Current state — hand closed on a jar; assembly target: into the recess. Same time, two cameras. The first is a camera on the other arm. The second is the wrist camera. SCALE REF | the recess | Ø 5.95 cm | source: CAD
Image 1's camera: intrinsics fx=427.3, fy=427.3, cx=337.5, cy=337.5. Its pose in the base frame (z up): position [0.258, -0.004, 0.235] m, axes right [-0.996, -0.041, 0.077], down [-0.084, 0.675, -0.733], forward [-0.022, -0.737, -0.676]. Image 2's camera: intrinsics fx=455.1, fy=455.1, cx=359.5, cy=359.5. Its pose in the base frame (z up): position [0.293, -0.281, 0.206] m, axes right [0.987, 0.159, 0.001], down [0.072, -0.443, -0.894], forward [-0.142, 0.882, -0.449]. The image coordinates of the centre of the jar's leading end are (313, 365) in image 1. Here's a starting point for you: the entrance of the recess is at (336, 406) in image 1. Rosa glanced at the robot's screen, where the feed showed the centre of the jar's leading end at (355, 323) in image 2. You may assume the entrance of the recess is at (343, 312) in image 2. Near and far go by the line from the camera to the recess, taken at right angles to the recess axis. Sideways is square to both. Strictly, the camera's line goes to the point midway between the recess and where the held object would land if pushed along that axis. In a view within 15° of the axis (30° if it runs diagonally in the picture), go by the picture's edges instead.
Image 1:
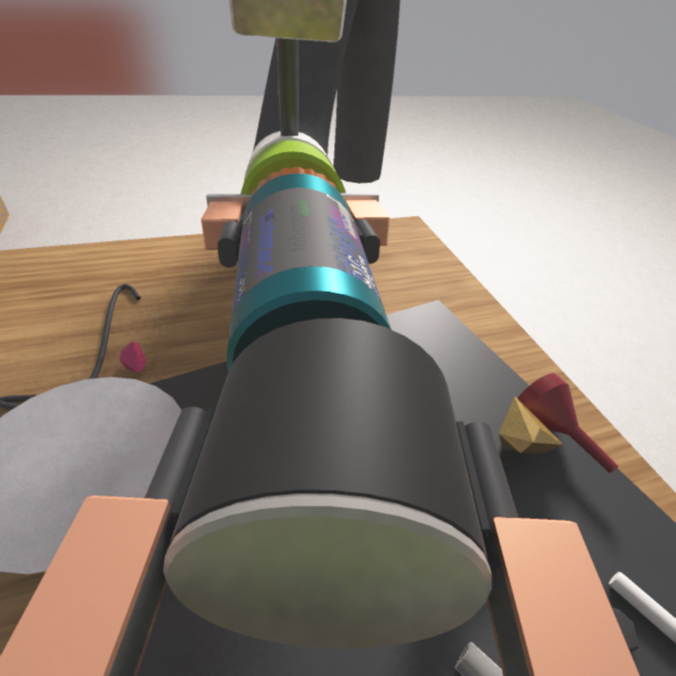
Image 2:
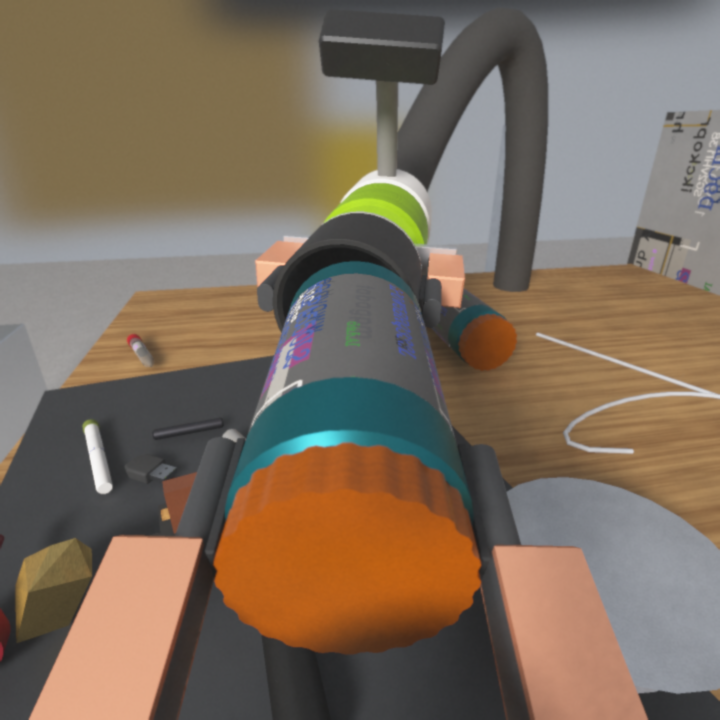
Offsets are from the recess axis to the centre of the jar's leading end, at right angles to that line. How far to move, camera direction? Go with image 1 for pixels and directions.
2.1 mm away from the camera.
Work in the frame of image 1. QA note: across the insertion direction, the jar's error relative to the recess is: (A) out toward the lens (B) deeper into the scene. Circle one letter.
A
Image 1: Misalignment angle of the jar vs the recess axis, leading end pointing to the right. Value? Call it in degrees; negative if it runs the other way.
9
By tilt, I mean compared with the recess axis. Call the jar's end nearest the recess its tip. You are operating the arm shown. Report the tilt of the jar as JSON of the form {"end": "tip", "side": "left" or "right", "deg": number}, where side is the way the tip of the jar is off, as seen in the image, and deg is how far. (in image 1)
{"end": "tip", "side": "right", "deg": 9}
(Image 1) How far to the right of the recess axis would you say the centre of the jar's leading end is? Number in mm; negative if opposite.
-8.3
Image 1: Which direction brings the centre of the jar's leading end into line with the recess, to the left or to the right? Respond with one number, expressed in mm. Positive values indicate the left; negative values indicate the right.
-8.3
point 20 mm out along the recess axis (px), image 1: (338, 363)
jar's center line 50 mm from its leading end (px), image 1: (304, 285)
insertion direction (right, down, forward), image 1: [-0.04, 0.63, -0.78]
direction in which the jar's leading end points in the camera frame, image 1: [0.12, 0.63, -0.77]
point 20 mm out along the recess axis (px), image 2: (334, 331)
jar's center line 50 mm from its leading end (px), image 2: (353, 389)
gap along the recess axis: 15.5 mm
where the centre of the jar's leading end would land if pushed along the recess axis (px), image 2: (361, 309)
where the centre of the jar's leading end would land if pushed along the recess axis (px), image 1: (309, 400)
